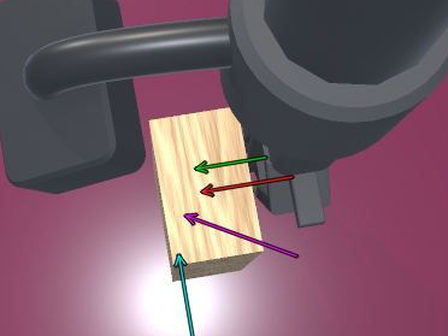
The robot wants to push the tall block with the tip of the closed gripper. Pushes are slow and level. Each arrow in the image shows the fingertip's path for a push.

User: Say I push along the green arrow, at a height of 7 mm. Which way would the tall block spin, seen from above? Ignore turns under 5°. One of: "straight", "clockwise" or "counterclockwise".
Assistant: counterclockwise
